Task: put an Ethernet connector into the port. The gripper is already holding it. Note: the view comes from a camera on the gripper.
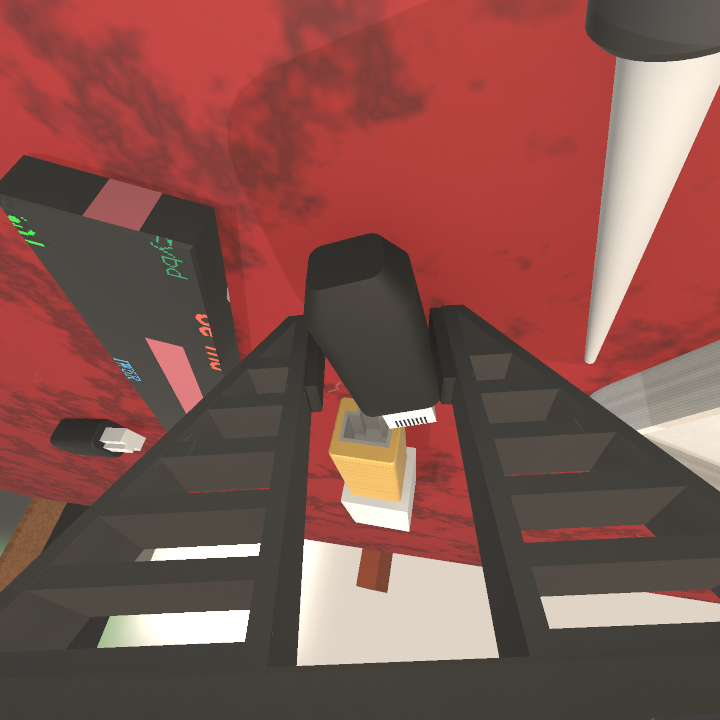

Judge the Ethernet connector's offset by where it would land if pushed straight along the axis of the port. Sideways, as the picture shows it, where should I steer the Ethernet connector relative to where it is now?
Further left

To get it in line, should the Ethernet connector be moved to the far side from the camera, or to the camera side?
To the far side from the camera, 2 mm.

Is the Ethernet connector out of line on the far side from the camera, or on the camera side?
On the camera side, 2 mm.

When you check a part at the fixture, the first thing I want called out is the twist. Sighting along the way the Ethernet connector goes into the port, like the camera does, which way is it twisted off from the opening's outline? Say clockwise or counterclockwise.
counterclockwise

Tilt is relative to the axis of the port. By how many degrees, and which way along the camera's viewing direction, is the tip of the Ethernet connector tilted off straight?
4° toward the camera

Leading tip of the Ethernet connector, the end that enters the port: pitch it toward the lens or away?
Away

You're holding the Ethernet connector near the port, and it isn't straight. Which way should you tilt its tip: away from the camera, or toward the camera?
away

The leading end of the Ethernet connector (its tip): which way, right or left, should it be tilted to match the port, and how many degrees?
Left, 10°
